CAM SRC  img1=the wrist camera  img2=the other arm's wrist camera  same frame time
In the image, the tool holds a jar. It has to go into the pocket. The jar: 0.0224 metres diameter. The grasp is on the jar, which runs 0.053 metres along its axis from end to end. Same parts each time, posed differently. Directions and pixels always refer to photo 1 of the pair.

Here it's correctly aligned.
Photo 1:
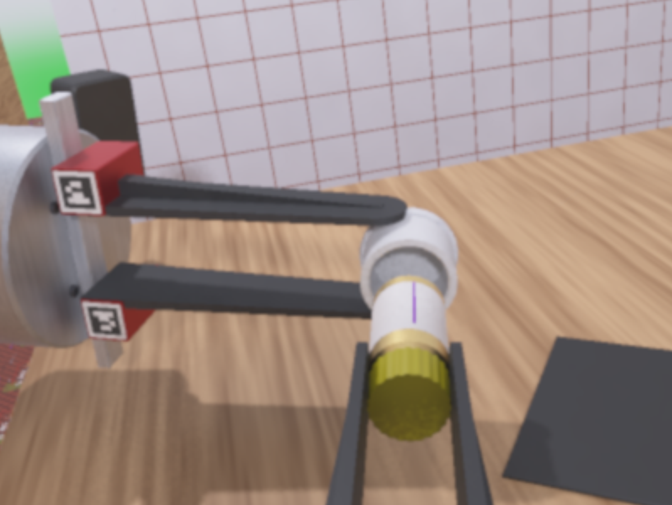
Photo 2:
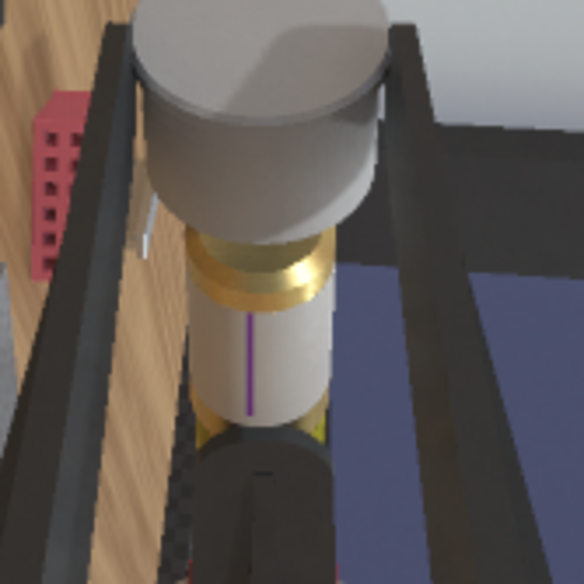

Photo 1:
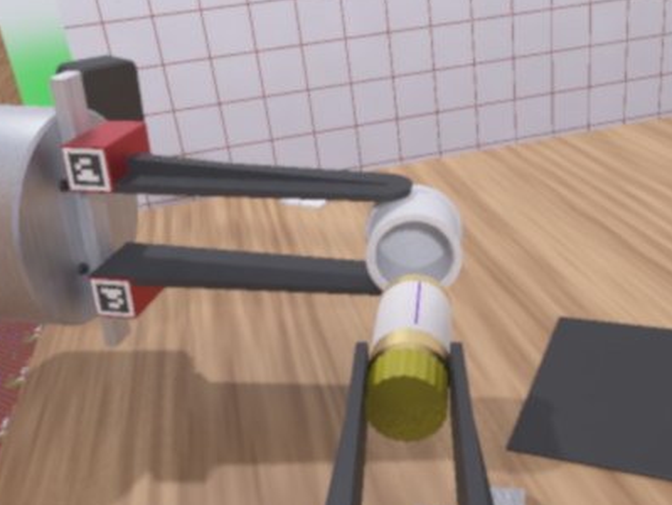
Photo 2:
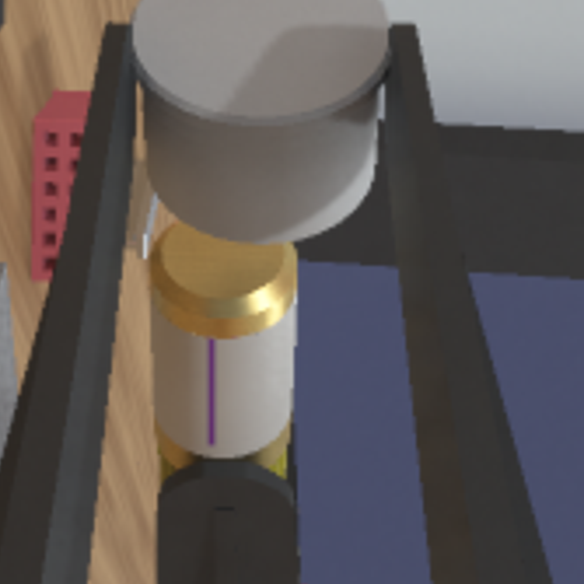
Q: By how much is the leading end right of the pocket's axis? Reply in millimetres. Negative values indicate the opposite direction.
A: 0.3
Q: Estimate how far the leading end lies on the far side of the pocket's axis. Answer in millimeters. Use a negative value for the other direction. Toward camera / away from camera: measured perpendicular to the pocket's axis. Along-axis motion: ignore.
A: 5.5
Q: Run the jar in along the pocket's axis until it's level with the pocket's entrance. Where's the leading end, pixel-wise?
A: (415, 273)
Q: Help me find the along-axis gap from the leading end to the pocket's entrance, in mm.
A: 20.7 mm
